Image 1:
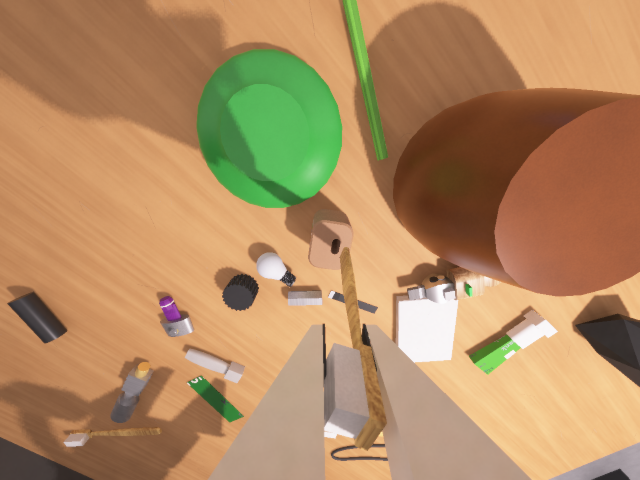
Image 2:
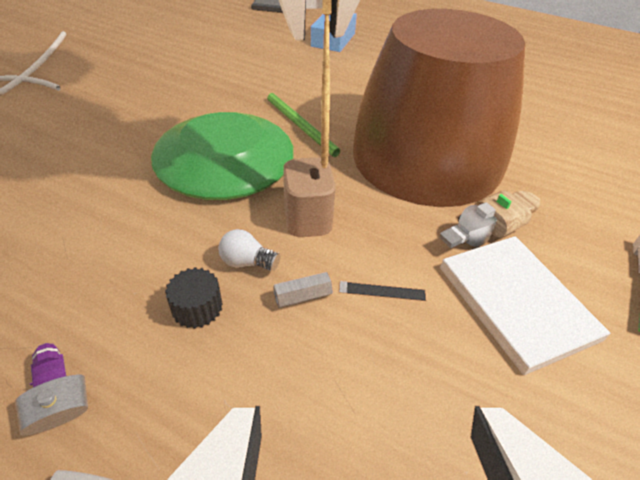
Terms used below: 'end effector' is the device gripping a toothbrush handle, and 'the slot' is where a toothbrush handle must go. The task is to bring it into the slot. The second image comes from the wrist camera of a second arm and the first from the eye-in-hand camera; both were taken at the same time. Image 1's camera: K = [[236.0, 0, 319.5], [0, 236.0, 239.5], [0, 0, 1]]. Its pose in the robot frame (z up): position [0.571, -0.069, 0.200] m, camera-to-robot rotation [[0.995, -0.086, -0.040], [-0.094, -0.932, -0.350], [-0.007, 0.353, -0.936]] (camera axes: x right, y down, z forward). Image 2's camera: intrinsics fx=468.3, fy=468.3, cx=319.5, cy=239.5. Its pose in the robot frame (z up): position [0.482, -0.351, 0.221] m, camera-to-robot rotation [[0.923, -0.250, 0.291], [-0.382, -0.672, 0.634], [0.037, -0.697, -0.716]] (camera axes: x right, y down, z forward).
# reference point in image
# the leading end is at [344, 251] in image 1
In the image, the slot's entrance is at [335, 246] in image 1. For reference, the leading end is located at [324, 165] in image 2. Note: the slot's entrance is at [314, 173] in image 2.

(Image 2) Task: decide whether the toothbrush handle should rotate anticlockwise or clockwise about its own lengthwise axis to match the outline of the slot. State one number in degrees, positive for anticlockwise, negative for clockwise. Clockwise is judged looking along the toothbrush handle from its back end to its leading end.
10

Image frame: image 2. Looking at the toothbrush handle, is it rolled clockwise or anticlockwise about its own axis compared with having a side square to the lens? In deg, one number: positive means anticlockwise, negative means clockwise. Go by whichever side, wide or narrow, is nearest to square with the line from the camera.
-1

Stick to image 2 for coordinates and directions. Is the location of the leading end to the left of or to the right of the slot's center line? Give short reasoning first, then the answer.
Leading end at [324, 165], slot at [314, 173]
Gap along the axis ≈ 6.1 mm
Pushed straight in, it lands at [323, 173]
Its miss has a component of 9.3 px to the right
Scale that way ≈ 1.59 px/mm
Offset = 9.3 / 1.59 = 5.8 mm
Final answer: Right

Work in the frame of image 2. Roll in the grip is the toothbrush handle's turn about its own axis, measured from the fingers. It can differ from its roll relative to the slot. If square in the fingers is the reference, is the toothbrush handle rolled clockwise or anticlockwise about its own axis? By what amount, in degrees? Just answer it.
Clockwise, 19°

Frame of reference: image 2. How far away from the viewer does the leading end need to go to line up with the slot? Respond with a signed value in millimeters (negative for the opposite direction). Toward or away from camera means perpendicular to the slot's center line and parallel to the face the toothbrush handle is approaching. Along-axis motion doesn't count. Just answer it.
-0.8
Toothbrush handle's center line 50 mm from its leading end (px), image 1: [349, 289]
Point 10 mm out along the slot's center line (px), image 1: [336, 252]
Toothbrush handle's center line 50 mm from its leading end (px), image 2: [325, 91]
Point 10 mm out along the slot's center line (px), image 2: [315, 160]
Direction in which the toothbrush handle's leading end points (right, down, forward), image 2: [-0.01, 0.69, 0.72]
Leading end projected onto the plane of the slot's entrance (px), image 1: [343, 248]

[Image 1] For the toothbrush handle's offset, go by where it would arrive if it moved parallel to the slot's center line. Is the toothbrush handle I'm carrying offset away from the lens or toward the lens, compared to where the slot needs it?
It's offset away from the lens.
